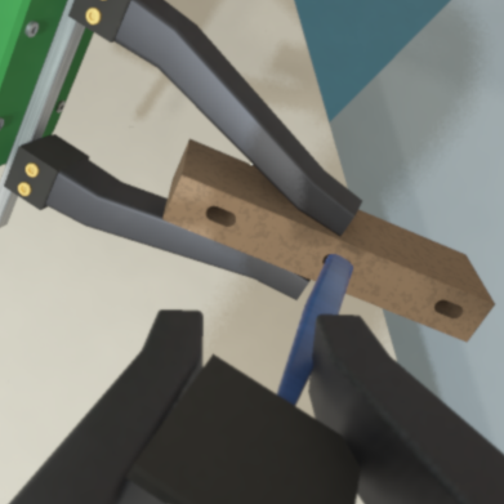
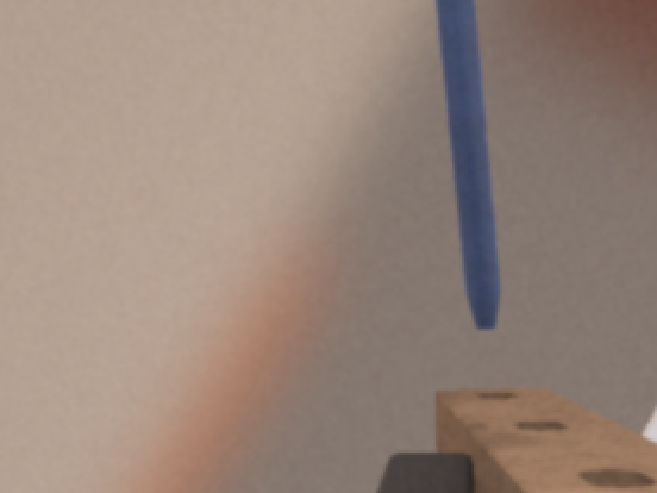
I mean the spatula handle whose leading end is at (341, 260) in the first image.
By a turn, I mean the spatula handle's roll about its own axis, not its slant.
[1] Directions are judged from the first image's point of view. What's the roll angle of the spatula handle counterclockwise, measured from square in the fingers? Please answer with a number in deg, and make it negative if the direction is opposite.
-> -27
